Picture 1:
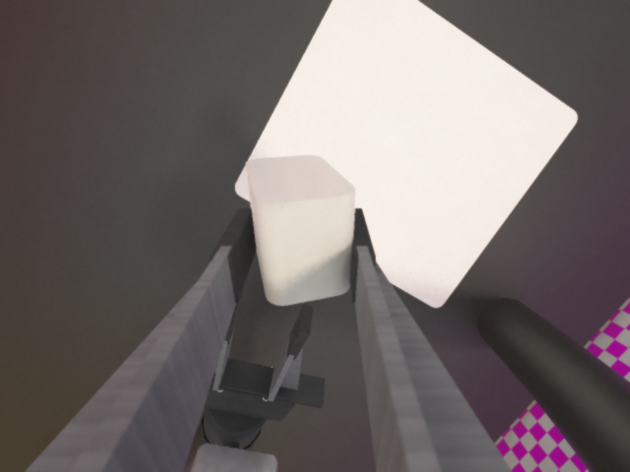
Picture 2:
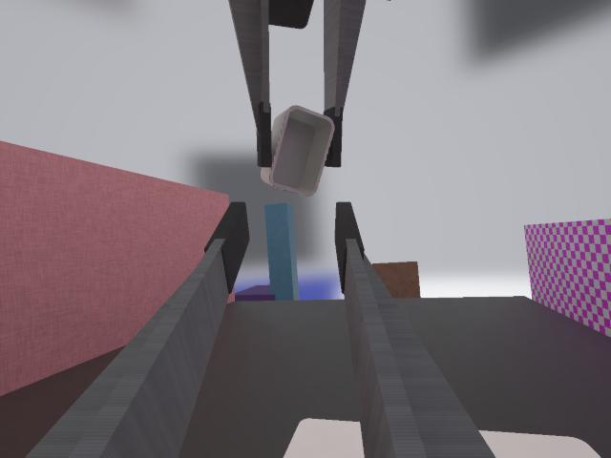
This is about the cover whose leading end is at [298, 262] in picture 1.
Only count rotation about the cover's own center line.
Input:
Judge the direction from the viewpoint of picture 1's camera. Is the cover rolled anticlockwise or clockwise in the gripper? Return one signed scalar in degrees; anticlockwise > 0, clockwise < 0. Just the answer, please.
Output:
16
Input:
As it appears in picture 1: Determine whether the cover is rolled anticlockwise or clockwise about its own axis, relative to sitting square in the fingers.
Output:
Anticlockwise
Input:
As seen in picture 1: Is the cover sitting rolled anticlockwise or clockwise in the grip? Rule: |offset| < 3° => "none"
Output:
Anticlockwise
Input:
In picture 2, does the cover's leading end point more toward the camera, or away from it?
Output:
Toward
